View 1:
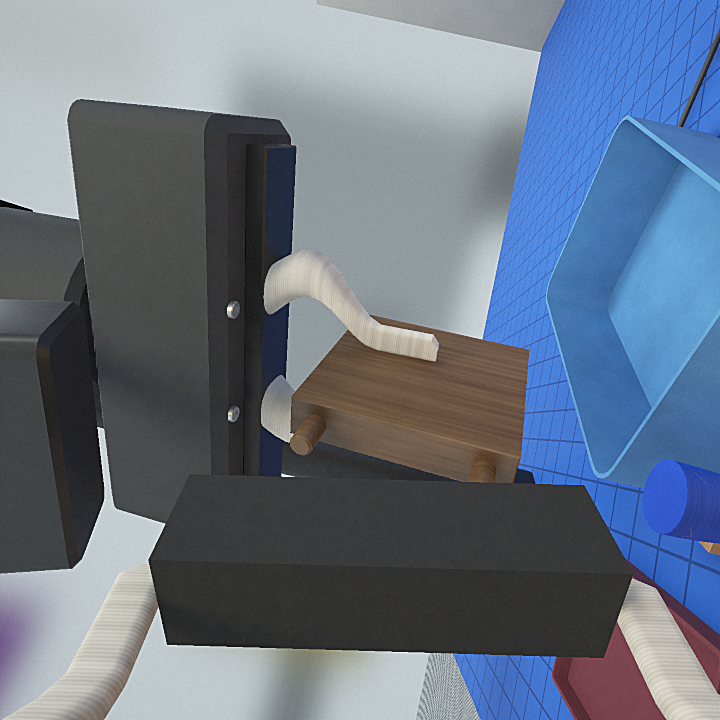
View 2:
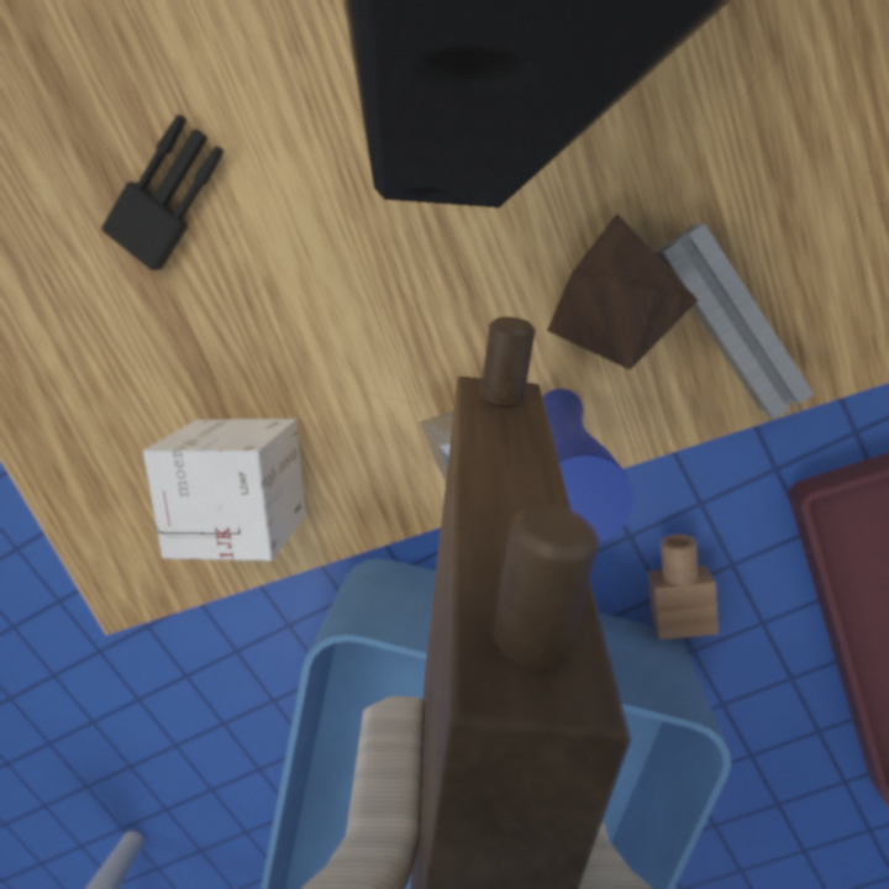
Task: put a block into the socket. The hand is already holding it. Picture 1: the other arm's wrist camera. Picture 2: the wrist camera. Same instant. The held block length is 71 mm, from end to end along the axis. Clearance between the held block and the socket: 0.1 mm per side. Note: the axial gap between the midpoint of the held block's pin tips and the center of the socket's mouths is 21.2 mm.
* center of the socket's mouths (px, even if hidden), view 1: [405, 506]
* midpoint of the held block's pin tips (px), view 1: [385, 471]
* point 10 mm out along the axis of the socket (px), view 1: [403, 471]
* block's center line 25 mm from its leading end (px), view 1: [410, 414]
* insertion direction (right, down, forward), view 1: [-0.02, 0.45, -0.90]
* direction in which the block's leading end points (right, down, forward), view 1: [-0.31, 0.43, -0.85]
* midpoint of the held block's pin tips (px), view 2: [528, 392]
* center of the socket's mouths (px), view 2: [445, 153]
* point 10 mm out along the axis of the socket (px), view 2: [439, 266]
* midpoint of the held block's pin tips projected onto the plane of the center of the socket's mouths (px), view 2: [548, 154]
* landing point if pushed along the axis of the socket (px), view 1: [388, 541]

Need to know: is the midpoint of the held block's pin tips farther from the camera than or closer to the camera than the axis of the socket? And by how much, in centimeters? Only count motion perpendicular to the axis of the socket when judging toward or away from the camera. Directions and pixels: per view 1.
0.86 cm farther

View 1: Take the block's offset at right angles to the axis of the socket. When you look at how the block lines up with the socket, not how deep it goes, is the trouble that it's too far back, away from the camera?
Yes

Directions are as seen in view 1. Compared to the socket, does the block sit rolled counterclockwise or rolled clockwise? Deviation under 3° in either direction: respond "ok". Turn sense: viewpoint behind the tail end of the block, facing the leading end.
counterclockwise

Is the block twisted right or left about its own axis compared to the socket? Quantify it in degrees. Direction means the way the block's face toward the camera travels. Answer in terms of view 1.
4.8° right

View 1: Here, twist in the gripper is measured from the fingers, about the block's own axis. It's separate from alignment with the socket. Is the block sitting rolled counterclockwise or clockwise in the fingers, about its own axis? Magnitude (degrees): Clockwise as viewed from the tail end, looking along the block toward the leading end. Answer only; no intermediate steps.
1.2° counterclockwise

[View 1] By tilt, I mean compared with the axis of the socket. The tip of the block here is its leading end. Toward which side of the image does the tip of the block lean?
Left

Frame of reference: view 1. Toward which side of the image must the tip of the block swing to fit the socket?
Right

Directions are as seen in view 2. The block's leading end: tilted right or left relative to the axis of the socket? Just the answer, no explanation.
right

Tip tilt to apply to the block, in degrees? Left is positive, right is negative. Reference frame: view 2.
+3.2°
